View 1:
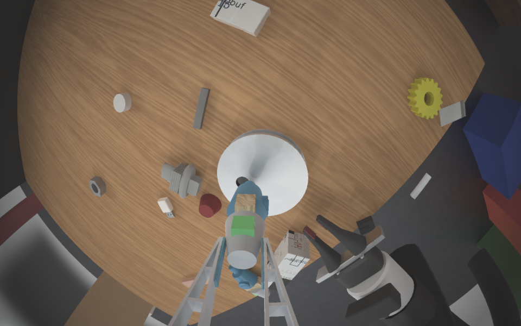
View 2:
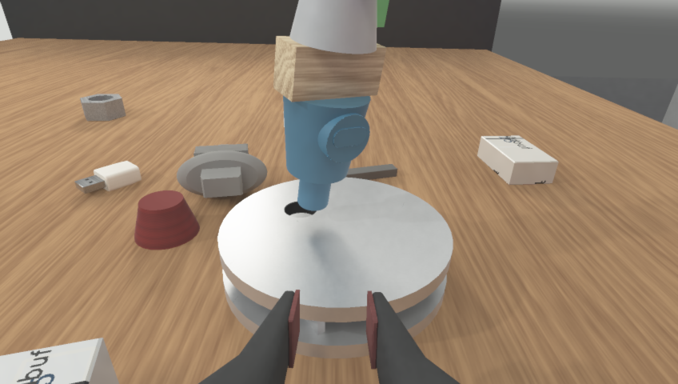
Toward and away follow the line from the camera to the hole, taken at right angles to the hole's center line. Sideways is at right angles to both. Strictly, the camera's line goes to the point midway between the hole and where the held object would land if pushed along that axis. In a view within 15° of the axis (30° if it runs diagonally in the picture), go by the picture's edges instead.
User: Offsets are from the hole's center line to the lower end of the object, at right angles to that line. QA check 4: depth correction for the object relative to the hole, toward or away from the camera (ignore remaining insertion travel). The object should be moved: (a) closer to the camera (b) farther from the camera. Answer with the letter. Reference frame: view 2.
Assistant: b
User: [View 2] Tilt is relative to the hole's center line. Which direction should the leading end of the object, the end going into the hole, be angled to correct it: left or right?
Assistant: right
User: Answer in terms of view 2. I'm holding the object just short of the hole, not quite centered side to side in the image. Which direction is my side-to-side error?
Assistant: Rightward.
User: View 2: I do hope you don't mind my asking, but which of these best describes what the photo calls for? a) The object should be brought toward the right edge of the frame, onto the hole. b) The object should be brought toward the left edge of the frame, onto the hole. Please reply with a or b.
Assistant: b
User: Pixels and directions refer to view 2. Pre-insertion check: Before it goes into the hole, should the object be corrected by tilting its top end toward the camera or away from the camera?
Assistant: Its top end should be tilted 5° away from the camera.
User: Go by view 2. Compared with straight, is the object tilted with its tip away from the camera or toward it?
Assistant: It's tilted with its tip away from the camera.
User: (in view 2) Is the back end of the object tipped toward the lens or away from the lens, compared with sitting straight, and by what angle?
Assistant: Toward the lens, 5°
